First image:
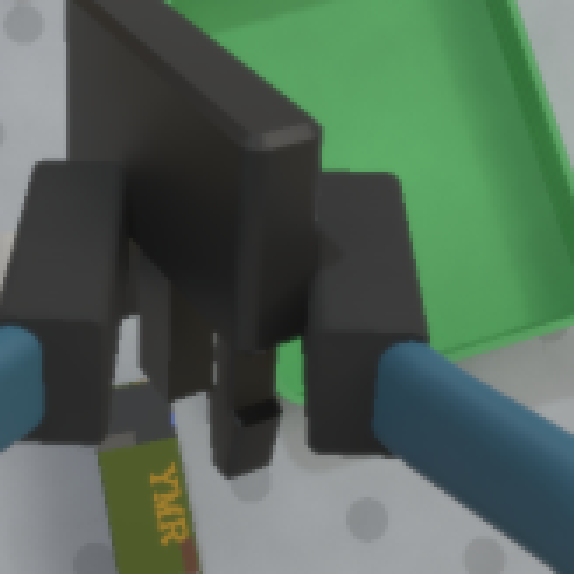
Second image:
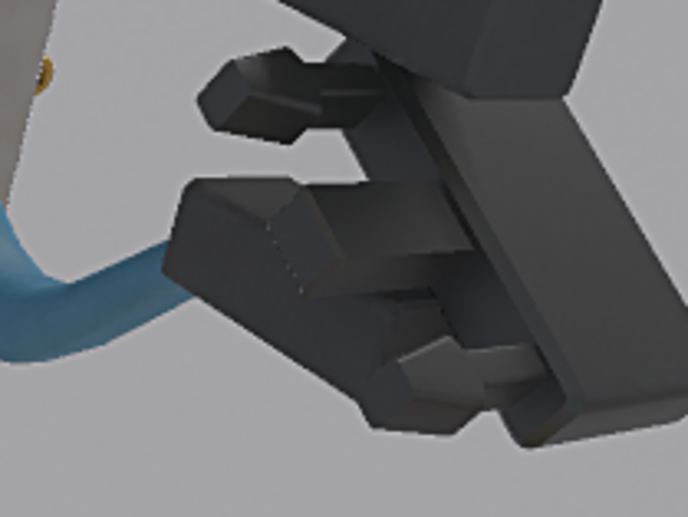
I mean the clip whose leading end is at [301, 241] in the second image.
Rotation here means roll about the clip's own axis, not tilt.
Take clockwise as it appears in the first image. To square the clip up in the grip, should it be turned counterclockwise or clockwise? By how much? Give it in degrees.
Clockwise, 30.3°
